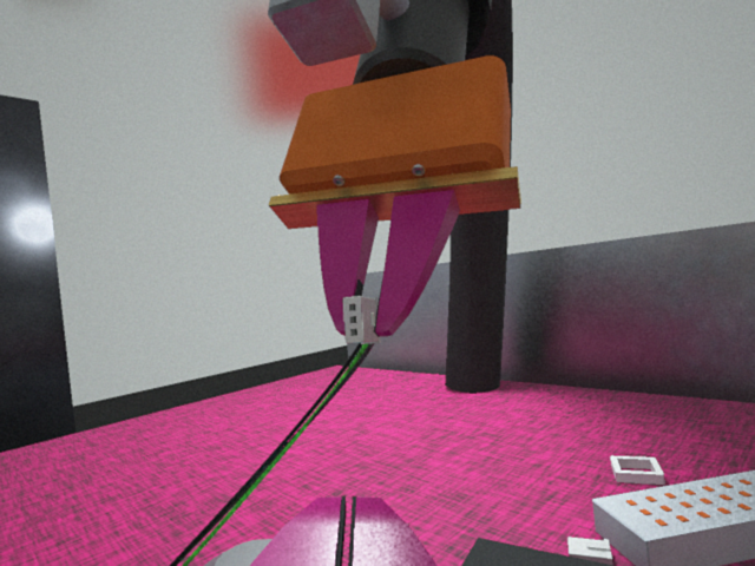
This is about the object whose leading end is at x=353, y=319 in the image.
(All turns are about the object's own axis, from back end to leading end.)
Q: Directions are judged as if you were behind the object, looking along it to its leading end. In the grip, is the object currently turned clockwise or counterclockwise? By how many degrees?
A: clockwise, 4.6°
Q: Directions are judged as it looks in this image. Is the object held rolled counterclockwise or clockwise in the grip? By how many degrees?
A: counterclockwise, 4.6°
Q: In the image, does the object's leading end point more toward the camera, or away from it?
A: toward
